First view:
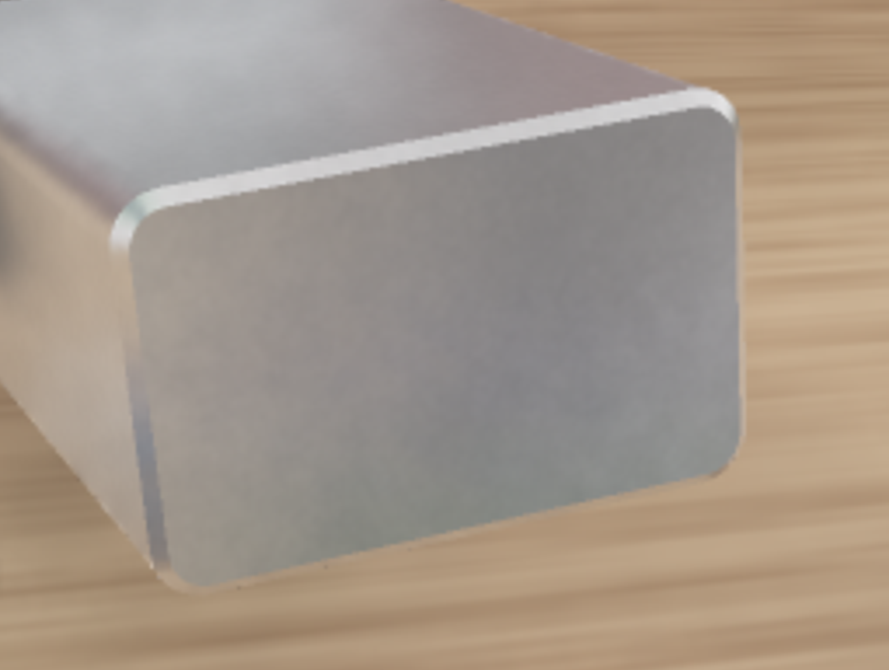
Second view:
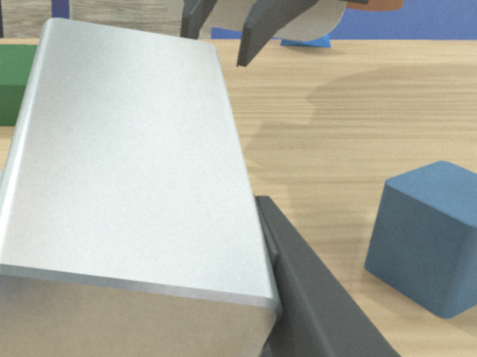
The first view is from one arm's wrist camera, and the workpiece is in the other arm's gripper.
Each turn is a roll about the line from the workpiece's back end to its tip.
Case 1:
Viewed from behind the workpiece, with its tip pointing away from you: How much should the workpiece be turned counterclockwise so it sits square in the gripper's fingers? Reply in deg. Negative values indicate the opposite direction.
9

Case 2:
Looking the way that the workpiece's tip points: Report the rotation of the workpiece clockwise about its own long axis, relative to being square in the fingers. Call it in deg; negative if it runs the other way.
9

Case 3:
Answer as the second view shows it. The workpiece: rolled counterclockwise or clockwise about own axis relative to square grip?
Clockwise

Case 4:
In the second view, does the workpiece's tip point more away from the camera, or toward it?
Away

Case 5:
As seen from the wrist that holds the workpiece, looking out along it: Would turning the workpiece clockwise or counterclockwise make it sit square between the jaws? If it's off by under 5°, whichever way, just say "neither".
Counterclockwise
